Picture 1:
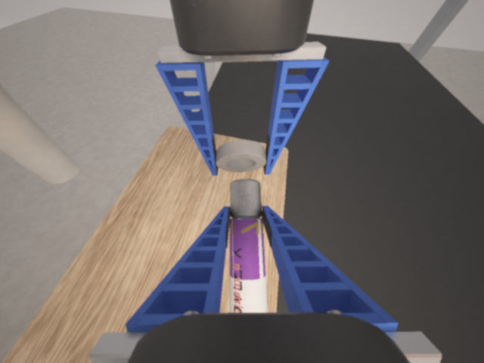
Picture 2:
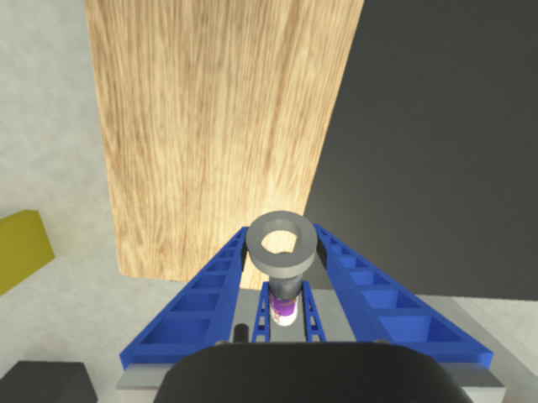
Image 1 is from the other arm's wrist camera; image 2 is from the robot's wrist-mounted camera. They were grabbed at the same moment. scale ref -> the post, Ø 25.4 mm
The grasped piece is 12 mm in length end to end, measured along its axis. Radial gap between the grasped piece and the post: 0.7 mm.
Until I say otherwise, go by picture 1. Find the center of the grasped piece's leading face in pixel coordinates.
(241, 164)
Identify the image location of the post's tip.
(245, 181)
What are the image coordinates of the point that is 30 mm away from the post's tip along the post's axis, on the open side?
(244, 148)
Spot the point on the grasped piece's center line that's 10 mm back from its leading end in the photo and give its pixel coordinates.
(240, 154)
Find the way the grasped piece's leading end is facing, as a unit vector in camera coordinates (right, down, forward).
[0.03, 0.96, -0.29]
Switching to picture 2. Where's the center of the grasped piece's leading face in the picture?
(281, 246)
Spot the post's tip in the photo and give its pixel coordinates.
(285, 265)
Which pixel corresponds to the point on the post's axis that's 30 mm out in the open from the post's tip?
(286, 241)
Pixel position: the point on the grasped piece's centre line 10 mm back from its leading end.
(280, 237)
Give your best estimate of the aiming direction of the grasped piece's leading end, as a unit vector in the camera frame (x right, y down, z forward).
[0.08, 0.76, 0.65]
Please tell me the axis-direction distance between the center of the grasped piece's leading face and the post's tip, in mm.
16.9
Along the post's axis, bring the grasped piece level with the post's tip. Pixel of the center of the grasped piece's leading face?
(281, 259)
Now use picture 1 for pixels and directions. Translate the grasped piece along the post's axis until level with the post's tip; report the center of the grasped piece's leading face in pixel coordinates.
(241, 183)
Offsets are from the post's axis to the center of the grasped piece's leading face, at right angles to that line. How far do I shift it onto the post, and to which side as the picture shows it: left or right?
3.0 mm to the right
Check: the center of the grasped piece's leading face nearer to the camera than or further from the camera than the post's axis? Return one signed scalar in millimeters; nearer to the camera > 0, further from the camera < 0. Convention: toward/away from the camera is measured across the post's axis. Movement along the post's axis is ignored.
-4.9
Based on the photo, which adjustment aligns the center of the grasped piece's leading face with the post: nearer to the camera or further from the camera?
Nearer
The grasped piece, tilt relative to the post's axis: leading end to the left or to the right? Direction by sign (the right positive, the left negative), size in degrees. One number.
+1
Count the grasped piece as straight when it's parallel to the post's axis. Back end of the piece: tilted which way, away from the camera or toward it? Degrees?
Away from the camera, 3°
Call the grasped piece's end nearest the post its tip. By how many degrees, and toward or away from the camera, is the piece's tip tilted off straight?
3 degrees, toward the camera.
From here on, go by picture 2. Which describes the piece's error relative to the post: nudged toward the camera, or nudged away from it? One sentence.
It's nudged away from the camera.
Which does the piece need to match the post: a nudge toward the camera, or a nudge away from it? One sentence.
It needs a nudge toward the camera.
